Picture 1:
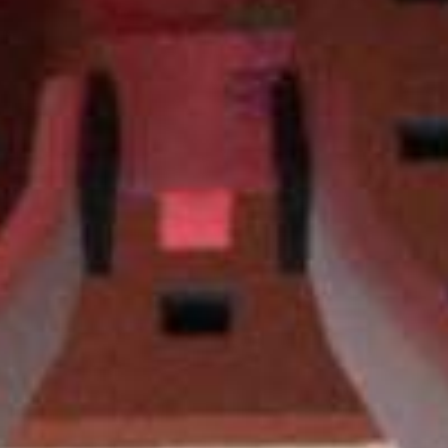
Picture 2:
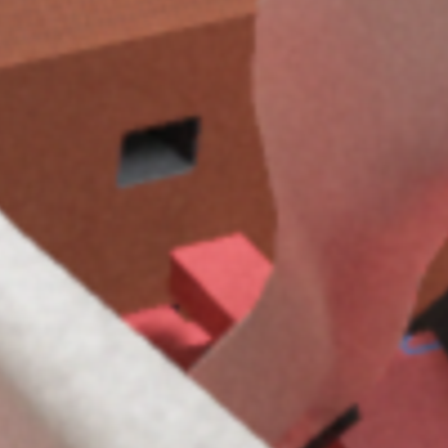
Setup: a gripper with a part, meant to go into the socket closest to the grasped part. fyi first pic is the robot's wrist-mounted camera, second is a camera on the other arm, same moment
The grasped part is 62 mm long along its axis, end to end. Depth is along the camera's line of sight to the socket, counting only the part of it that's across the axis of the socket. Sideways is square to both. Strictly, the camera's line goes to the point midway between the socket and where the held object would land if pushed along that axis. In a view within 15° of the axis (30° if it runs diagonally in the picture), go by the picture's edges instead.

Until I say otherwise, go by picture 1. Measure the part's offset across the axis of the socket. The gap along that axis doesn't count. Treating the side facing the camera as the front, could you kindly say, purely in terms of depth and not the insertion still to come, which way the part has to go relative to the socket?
Toward the front
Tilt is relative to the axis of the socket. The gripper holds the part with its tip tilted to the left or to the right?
The tip is tilted to the left.
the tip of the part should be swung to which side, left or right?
right
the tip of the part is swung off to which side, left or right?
left
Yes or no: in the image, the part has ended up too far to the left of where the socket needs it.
No
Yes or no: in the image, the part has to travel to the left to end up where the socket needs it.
Yes
